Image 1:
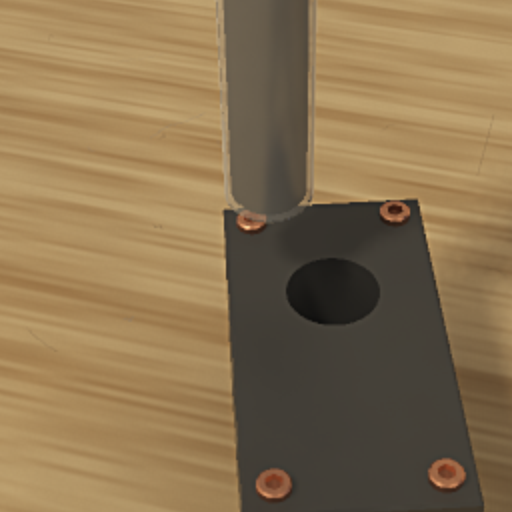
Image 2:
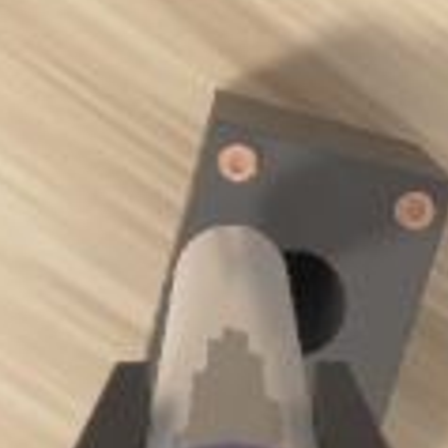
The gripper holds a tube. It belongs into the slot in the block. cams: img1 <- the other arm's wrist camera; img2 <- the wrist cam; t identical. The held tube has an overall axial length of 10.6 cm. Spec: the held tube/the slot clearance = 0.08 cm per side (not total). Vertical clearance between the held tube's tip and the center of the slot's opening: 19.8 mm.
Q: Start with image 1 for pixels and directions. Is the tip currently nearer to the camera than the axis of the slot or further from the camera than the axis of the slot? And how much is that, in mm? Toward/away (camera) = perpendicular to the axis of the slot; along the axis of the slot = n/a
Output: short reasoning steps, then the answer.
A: Image 1: tip at (269, 195), slot at (332, 291)
Image 2: tip at (231, 278), slot at (291, 304)
Let g be the gap along the axis, d the offset away from image 1's camera, and s the offset to the right in image 1
s ≈ -12.0 mm
In image 1 it looks 16.9 mm out along the axis: 0.7 g + 0.71 d + 0.02 s = 16.9
In image 2 it looks -5.1 mm out along the axis: 0.24 g - 0.84 d + 0.49 s = -5.1
Solving: g = 19.7 mm, d = 4.7 mm
Final answer: 4.7 mm further

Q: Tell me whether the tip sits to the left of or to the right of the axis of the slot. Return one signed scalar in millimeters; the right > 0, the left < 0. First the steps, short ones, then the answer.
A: Tip at (269, 195), slot at (332, 291)
Gap along the axis ≈ 19.8 mm
Pushed straight in, it lands at (270, 272)
Its miss has a component of 63.0 px to the left
Scale that way ≈ 5.27 px/mm
Offset = 63.0 / 5.27 = 12.0 mm
Final answer: -12.0
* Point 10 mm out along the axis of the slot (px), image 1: (334, 252)
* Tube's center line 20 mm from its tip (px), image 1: (267, 107)
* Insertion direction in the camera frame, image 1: [0.03, 0.69, 0.72]
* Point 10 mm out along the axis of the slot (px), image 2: (293, 319)
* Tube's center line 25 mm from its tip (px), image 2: (231, 321)
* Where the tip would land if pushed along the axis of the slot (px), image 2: (230, 251)
